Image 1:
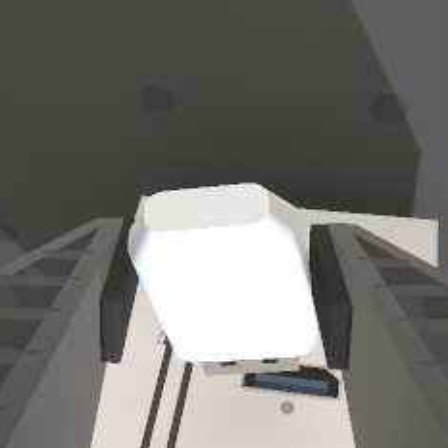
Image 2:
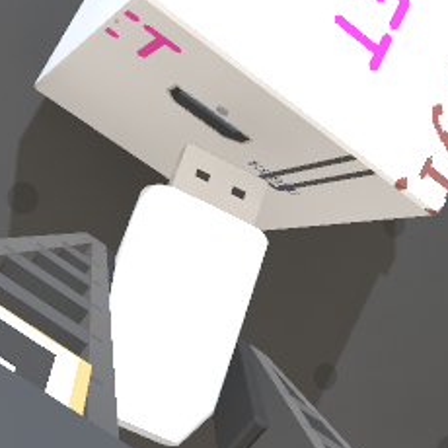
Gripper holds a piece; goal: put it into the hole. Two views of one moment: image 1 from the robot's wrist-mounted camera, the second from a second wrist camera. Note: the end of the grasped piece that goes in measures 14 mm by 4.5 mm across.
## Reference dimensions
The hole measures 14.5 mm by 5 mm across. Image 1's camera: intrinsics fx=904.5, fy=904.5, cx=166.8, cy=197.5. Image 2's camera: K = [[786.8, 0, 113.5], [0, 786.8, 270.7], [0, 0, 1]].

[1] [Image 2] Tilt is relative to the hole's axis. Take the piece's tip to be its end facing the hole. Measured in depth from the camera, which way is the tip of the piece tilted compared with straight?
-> Away from the camera
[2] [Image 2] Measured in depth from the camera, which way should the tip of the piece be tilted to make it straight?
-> Toward the camera
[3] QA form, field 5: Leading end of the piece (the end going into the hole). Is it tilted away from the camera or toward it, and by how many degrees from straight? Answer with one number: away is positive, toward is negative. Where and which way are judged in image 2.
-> 9°
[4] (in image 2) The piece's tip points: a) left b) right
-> a
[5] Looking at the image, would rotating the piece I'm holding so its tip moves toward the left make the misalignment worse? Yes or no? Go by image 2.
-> Yes
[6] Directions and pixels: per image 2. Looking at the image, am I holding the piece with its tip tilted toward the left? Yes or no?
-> Yes
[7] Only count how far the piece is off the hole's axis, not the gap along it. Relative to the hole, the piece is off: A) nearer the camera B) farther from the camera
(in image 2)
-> B
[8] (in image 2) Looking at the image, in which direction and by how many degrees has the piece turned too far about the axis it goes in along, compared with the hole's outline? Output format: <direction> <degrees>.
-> counterclockwise 9
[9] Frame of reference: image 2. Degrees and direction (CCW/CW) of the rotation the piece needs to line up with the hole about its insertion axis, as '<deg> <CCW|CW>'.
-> 9 CW
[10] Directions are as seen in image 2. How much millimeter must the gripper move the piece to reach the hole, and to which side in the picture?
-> 5.8 mm to the left
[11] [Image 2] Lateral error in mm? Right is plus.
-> 5.8 mm
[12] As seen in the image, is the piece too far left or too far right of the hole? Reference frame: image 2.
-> Too far right
